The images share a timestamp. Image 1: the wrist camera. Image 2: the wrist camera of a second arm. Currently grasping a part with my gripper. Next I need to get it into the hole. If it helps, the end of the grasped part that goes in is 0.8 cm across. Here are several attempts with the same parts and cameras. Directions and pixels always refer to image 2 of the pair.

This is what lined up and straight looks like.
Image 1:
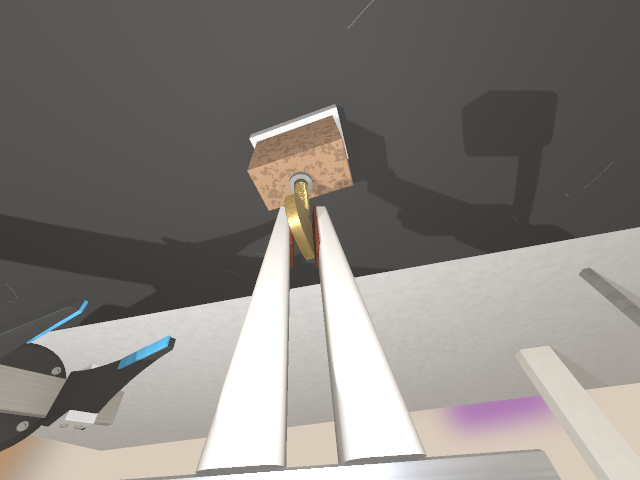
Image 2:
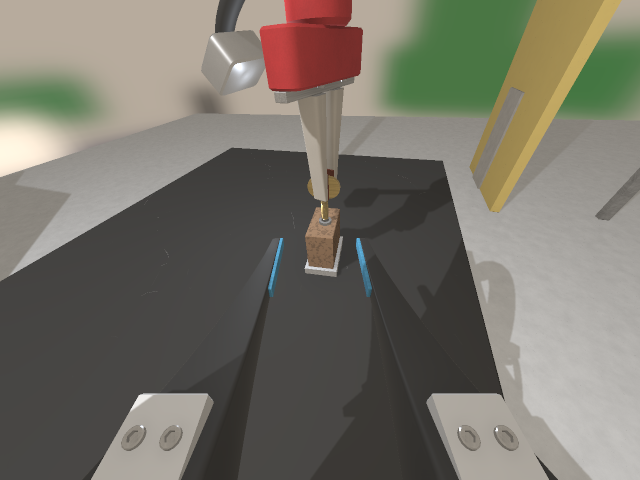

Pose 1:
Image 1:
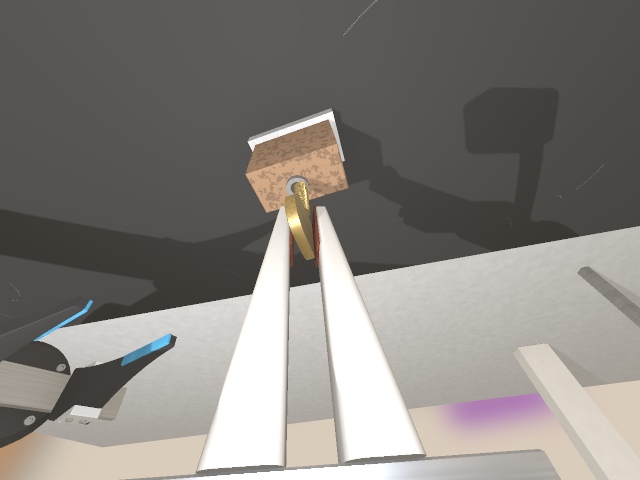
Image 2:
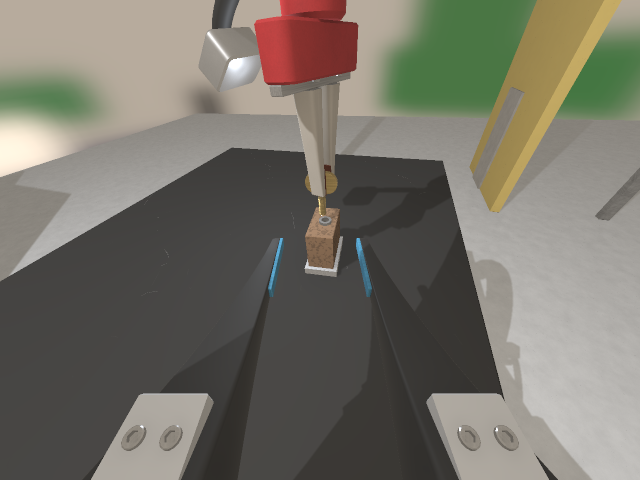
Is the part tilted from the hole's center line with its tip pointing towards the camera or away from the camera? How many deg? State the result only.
0°
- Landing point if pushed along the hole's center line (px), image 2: [323, 217]

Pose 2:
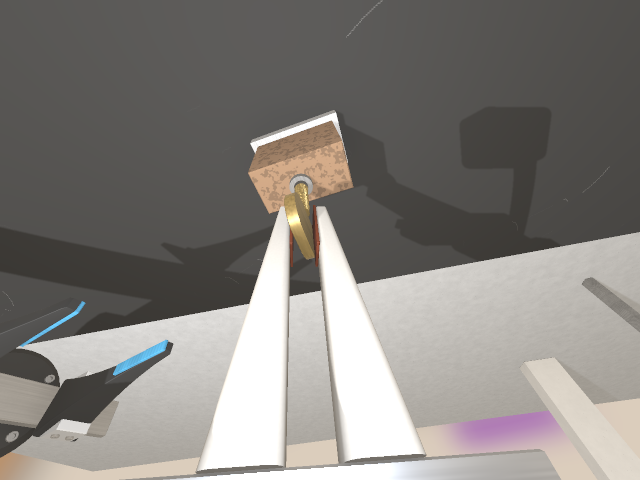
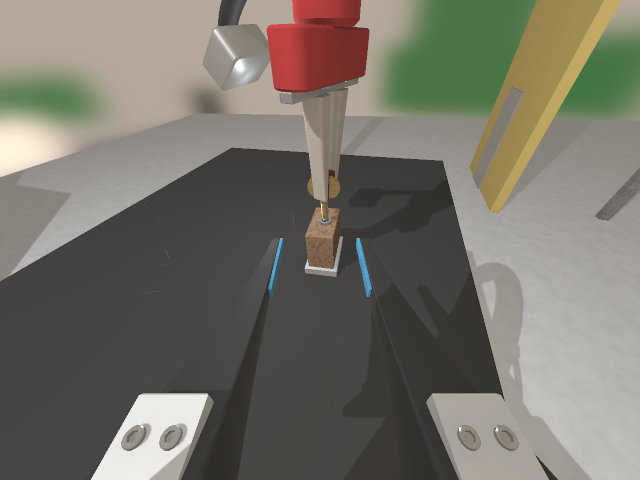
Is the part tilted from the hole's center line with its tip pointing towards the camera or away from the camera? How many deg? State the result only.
0°
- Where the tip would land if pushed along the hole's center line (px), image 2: [325, 219]

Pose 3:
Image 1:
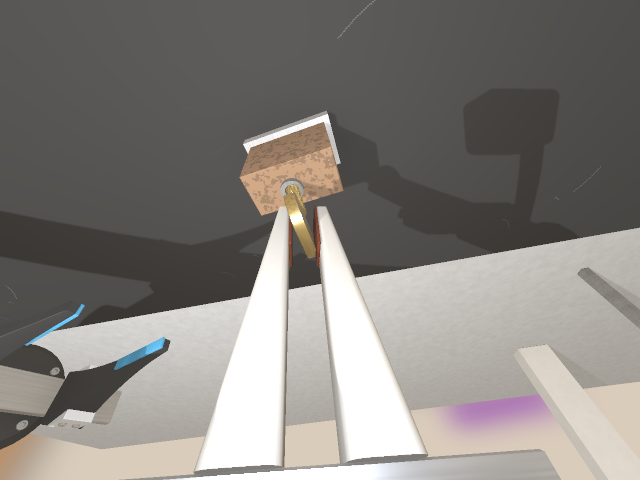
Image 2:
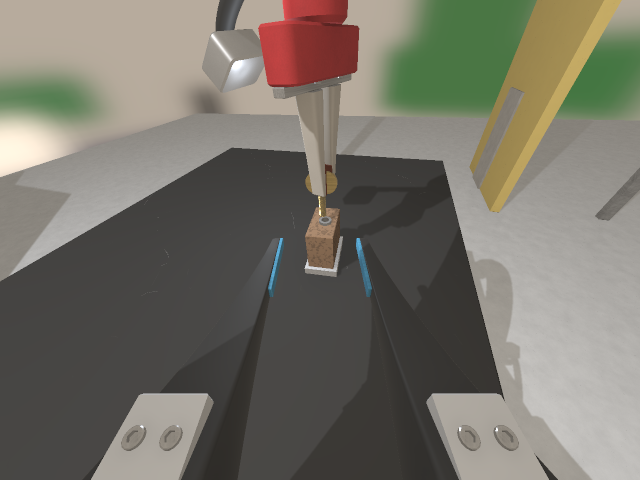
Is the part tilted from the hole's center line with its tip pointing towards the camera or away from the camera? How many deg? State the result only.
Towards, 8°
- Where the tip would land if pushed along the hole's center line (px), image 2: [323, 218]
